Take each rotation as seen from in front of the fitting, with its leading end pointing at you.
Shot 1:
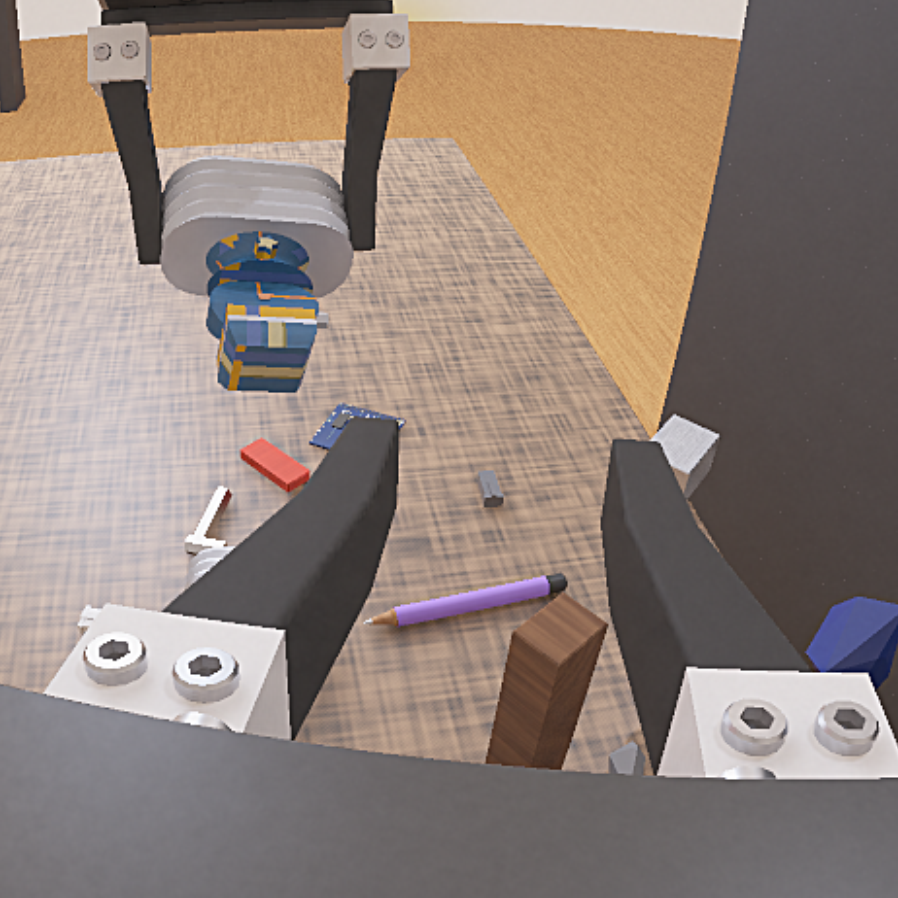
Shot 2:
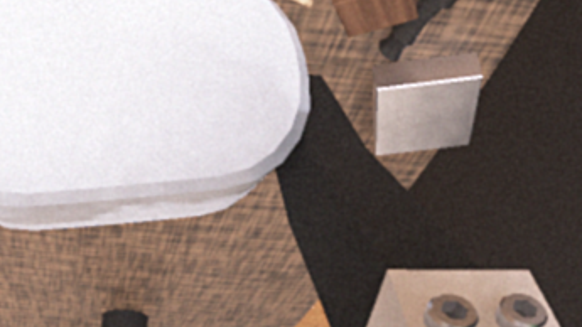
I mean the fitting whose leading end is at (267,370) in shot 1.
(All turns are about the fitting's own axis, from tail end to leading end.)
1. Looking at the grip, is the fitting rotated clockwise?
yes
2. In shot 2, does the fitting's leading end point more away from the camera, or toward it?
away
